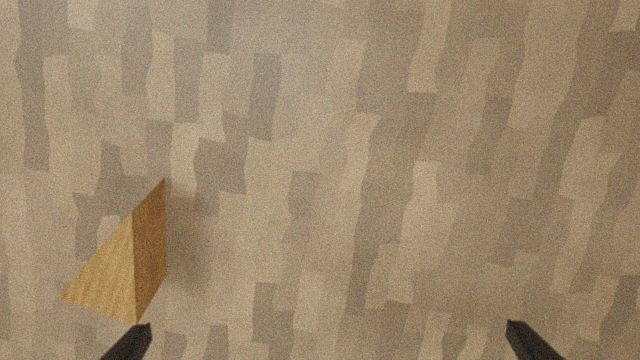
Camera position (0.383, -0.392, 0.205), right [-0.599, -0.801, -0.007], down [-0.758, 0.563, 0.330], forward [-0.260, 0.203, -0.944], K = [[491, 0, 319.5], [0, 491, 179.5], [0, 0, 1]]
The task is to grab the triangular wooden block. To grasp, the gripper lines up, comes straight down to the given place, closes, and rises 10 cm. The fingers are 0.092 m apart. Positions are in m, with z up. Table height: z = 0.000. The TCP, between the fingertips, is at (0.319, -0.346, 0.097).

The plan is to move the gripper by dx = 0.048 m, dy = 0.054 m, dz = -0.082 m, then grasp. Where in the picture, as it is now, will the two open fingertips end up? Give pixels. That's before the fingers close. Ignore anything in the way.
(43, 195) and (264, 193)

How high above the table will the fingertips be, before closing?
0.015 m

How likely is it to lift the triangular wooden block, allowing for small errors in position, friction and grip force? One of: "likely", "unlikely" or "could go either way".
could go either way
